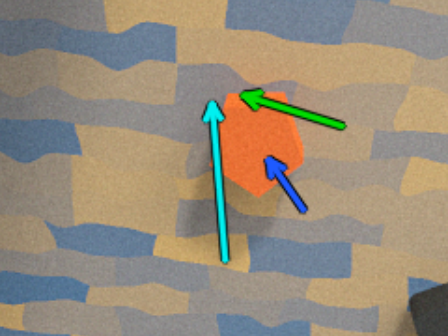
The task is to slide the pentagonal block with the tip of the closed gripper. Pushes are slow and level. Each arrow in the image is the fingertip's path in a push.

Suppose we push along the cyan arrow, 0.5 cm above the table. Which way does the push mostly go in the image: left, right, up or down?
up

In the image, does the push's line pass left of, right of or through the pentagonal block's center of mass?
Left of it

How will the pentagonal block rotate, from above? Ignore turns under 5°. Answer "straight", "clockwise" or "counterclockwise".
clockwise
